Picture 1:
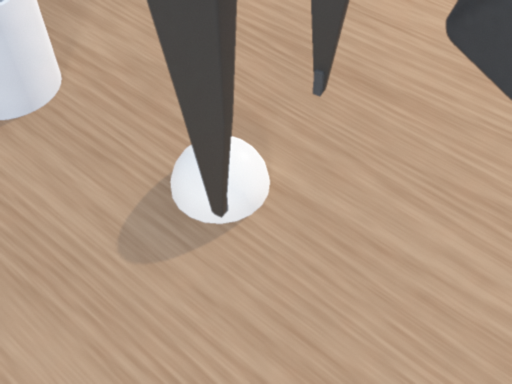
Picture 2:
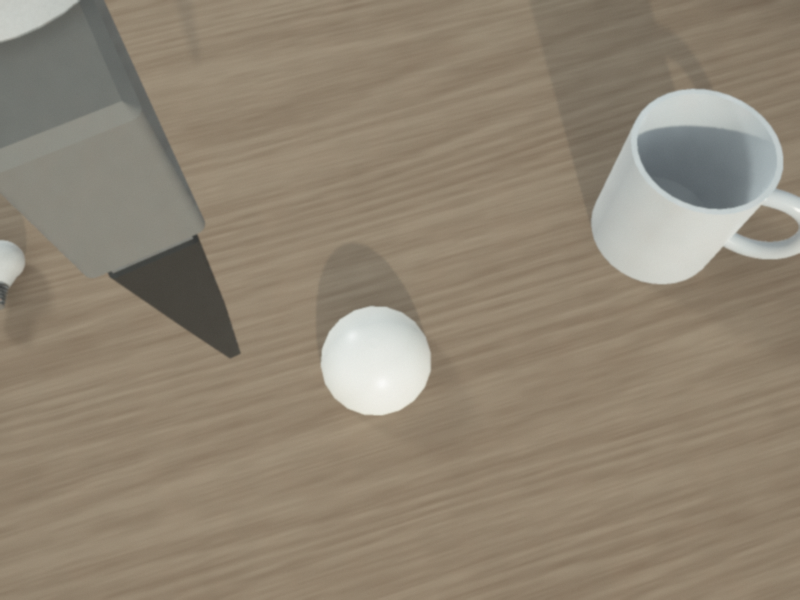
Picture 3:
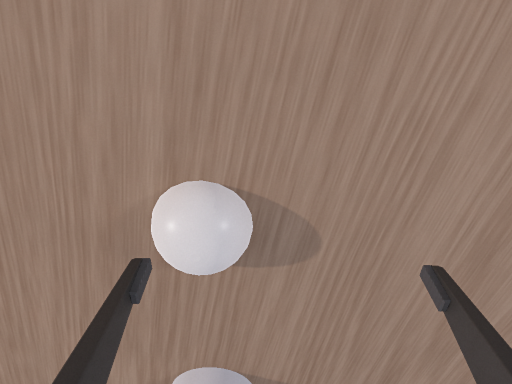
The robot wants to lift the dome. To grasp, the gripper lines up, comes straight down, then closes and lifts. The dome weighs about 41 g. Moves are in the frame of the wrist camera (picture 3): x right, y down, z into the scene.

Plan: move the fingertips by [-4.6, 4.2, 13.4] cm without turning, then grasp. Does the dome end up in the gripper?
No.

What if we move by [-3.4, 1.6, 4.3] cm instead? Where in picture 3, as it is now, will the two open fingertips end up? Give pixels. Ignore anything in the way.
[100, 281] and [291, 286]

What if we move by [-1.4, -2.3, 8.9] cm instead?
[173, 188] and [319, 192]
